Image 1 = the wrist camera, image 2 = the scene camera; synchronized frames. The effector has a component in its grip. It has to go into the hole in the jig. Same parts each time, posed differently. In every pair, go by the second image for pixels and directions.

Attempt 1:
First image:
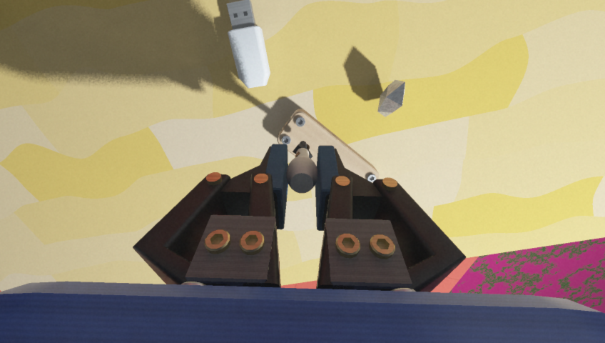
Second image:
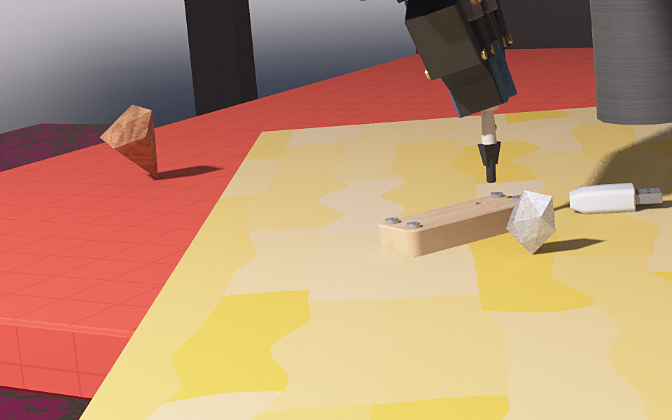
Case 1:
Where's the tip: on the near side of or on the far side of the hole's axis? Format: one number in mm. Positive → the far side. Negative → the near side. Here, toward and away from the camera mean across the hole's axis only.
0.9
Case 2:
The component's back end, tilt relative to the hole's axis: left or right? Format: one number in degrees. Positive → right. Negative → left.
0.3
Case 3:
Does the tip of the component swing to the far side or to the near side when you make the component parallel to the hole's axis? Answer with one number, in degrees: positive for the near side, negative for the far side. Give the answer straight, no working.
0.1
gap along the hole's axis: 8.9 mm

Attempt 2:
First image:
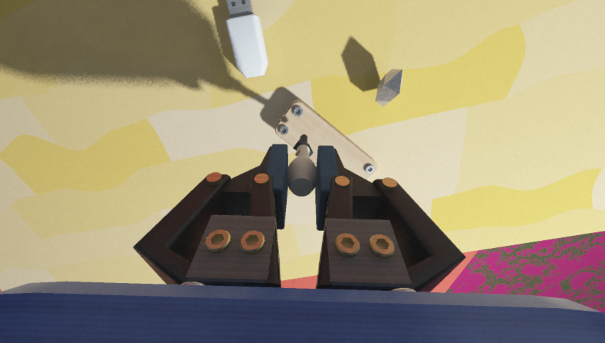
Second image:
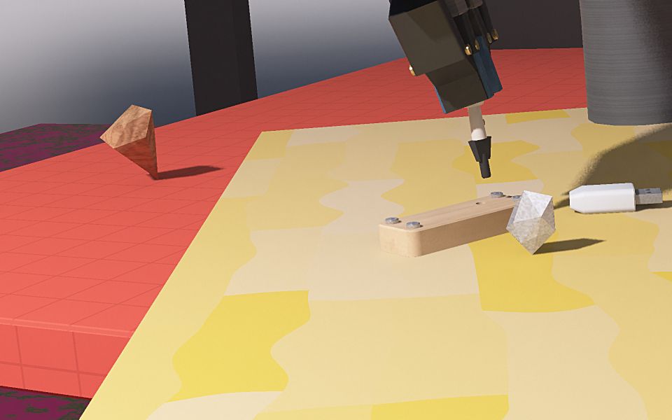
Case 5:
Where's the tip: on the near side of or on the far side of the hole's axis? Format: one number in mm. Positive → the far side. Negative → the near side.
-0.4
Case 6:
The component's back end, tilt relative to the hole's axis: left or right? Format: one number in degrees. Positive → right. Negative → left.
-6.6
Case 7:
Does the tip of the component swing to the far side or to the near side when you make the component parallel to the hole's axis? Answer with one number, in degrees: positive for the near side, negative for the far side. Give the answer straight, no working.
-1.9
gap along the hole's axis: 11.4 mm
